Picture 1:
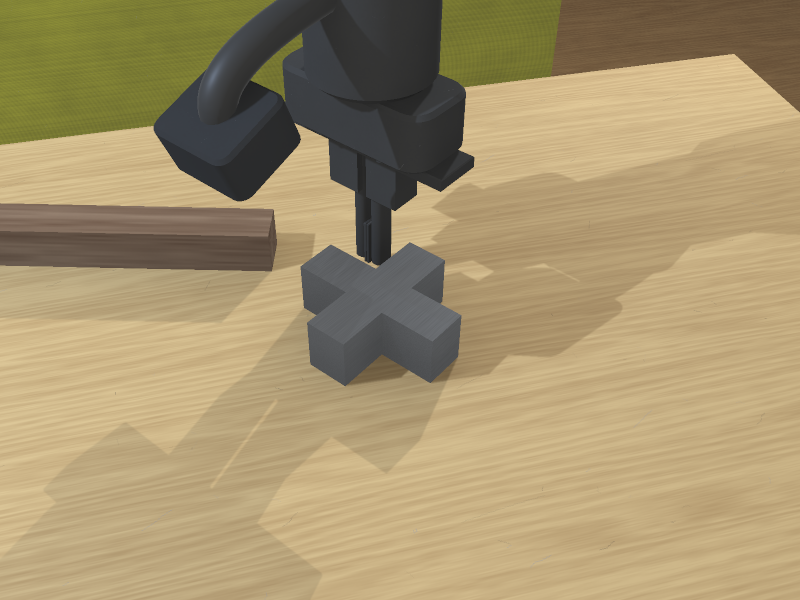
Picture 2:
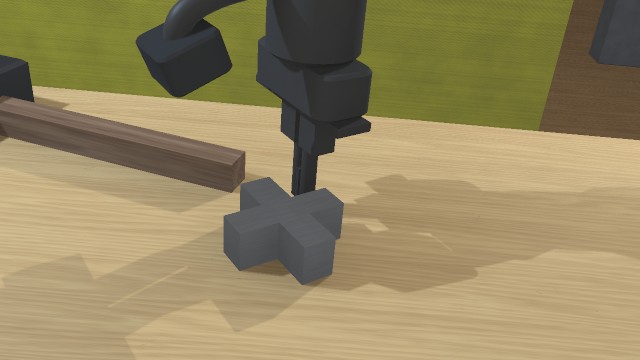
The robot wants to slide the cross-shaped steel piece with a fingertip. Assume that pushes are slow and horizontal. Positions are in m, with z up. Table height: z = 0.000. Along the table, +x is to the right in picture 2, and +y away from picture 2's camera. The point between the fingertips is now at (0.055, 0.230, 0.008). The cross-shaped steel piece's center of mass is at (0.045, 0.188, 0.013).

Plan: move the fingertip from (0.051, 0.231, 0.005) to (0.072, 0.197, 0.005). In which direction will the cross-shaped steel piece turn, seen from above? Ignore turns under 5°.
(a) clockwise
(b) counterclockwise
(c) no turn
a
